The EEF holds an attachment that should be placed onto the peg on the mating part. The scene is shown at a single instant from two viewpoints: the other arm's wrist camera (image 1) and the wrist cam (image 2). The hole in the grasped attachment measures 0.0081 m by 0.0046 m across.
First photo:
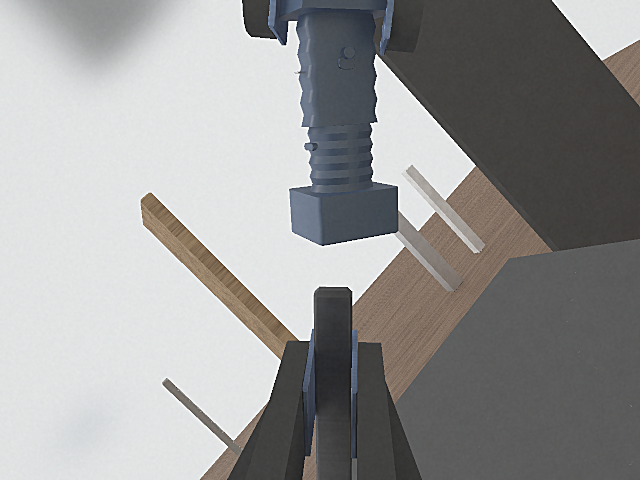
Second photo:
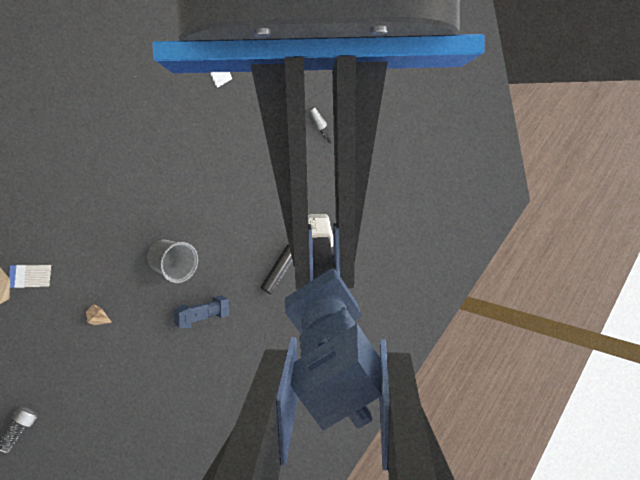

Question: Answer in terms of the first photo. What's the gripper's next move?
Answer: Tilt the attachment's back end 2° right, pivoting on its leading end. Roll it 31° clockwise, as seen from its back end. Shift the attachment 2 mm left. Then guide it straight on.
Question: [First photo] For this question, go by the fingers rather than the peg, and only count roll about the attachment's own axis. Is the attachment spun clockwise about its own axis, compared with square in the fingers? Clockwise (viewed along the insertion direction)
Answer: no
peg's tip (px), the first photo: (333, 288)
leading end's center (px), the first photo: (344, 232)
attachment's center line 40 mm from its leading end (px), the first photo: (335, 15)
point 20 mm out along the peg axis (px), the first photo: (332, 191)
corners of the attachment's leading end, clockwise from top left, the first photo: (290, 232), (363, 220), (400, 232), (321, 246)
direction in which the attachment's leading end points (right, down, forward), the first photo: [0.05, 0.97, 0.25]
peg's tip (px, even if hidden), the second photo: (326, 287)
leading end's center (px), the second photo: (320, 301)
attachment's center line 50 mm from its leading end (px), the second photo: (339, 393)
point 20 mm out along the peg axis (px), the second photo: (330, 312)
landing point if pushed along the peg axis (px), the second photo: (319, 287)
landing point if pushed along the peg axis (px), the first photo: (344, 289)
